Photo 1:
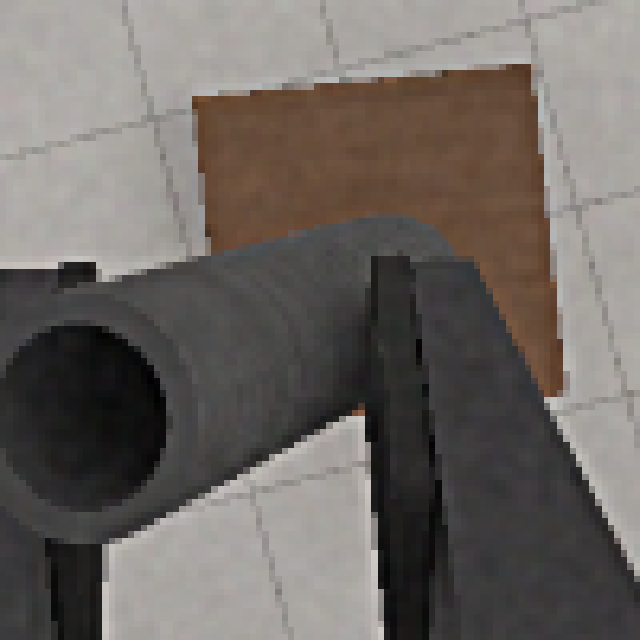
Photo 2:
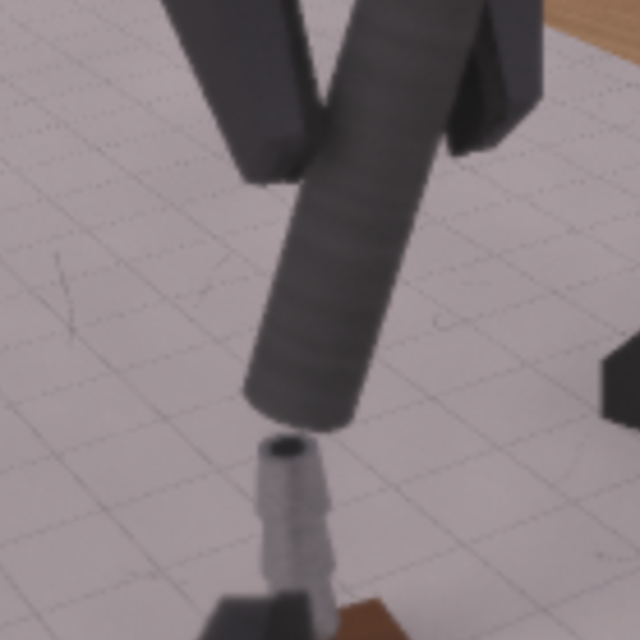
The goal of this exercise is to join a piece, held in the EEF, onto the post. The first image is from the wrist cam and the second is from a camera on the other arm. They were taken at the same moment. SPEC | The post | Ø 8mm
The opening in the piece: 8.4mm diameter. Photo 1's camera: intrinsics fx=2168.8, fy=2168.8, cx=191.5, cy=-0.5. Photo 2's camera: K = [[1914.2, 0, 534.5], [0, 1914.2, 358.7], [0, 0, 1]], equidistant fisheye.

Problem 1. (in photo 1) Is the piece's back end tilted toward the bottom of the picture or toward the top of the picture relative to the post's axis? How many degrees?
1° up

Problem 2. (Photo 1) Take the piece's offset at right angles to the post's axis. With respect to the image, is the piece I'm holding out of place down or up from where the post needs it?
up

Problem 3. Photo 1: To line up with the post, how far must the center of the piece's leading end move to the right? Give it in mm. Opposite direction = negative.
1

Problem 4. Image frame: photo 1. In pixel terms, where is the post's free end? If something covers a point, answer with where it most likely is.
(391, 330)

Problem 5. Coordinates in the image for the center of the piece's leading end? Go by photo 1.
(390, 296)

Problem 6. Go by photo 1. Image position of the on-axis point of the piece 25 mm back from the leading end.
(280, 338)

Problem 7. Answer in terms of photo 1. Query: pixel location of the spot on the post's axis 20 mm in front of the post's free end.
(415, 376)

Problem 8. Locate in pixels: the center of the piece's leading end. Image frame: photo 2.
(297, 404)

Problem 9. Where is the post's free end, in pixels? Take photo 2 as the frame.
(288, 447)

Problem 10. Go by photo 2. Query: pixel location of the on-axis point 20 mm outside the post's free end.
(274, 268)

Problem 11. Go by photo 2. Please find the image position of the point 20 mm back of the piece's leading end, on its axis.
(352, 219)

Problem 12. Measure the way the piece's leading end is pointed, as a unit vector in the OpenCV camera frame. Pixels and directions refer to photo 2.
[-0.31, 0.88, 0.37]

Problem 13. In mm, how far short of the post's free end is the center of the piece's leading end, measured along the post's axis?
7 mm

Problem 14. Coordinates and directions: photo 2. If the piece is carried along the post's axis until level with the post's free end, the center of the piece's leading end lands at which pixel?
(301, 462)

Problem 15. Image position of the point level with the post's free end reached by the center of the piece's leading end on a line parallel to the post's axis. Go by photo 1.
(383, 284)

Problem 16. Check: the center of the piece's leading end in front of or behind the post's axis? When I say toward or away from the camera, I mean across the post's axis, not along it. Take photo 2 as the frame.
In front

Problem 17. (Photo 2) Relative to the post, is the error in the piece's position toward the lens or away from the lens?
Toward the lens

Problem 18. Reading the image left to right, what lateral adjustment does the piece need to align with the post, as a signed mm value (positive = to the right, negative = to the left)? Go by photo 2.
-1 mm

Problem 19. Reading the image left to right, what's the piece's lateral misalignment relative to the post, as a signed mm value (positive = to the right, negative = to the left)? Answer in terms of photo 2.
+1 mm

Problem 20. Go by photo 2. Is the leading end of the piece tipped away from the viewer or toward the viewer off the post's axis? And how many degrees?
3° toward

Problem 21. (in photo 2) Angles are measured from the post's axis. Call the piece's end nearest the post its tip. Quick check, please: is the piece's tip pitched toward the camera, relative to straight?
Yes
